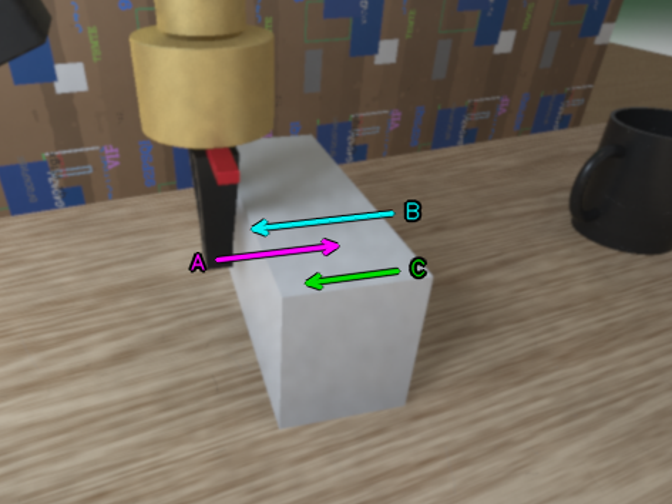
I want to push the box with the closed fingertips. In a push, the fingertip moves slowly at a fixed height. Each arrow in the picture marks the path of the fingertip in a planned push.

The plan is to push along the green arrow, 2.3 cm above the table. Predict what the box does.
It slides along with almost no turn.
